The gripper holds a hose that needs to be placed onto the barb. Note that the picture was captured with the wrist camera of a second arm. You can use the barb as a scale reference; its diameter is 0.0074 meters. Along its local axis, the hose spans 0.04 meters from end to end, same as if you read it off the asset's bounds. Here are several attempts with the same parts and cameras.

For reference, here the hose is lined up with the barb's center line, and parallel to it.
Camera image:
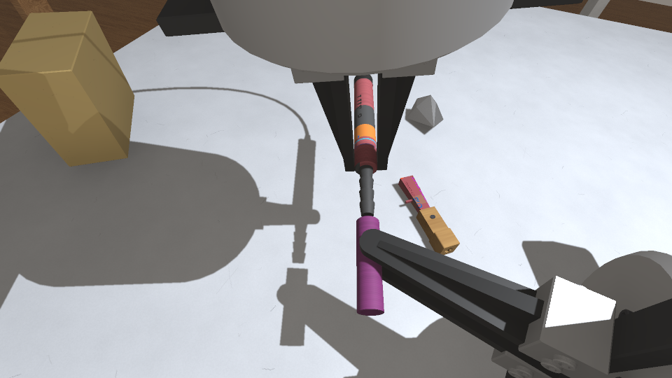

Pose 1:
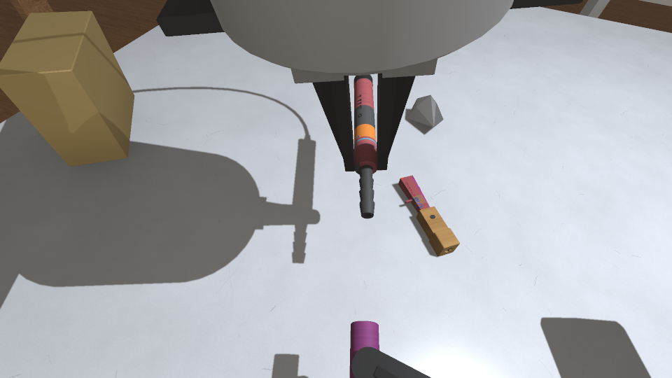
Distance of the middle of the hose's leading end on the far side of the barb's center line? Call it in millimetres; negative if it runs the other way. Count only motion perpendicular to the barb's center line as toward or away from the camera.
+0.2
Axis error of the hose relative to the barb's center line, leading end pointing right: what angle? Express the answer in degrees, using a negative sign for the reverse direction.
+1
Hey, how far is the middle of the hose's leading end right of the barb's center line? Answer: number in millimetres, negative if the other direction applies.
-2.4

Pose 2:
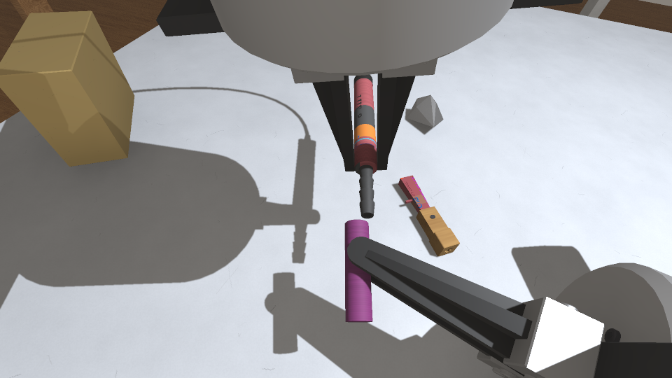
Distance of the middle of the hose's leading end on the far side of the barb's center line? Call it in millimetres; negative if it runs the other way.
-4.5
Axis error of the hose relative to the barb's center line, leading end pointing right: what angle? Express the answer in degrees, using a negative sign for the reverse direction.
-1
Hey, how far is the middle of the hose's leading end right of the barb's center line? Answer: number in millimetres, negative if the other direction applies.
-4.9

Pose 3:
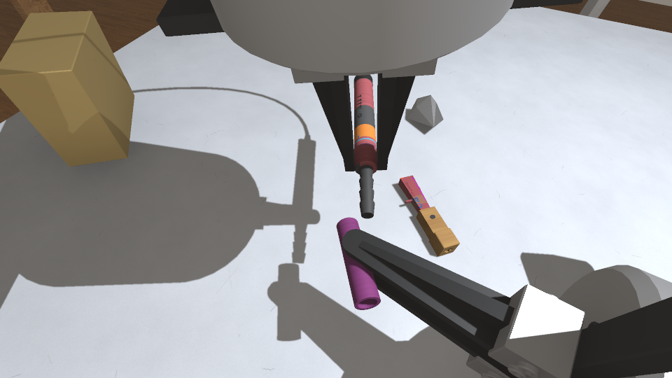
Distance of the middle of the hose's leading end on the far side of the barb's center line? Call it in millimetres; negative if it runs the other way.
+5.5
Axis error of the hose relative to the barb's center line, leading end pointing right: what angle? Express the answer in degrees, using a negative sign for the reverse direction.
-12
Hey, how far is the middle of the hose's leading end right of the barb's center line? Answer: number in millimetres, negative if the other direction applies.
-9.6
